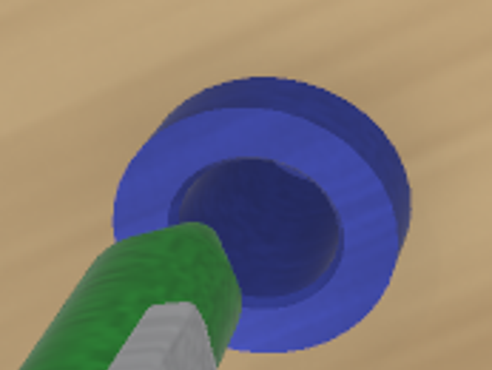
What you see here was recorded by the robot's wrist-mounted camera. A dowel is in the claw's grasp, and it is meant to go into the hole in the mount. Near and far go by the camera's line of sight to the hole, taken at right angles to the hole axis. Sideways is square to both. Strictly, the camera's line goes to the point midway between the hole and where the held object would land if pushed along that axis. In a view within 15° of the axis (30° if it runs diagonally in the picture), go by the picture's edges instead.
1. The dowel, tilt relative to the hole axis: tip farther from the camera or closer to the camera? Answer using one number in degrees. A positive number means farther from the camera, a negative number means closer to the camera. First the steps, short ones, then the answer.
Tip at (194, 243)
10 mm back along its center line: (144, 332)
If it were straight, that would be at (136, 333)
The difference has a component of 3.9 px closer to the camera
At about 12.18 px/mm, that's 3.9 / 12.18 = 0.3 mm
Its rear end leans asin(0.3 / 10) = 2° that way, so its tip points farther from the camera
Answer: 2
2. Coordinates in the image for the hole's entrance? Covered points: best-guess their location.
(255, 234)
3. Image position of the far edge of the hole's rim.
(220, 292)
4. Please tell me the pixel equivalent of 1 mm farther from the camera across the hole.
11.0
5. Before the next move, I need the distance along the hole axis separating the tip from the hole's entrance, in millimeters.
1.6 mm
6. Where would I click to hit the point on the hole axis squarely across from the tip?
(248, 246)
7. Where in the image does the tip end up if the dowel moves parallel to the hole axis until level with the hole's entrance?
(202, 231)
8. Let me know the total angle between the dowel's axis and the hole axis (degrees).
3°
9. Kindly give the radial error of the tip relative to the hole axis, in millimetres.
4.2 mm
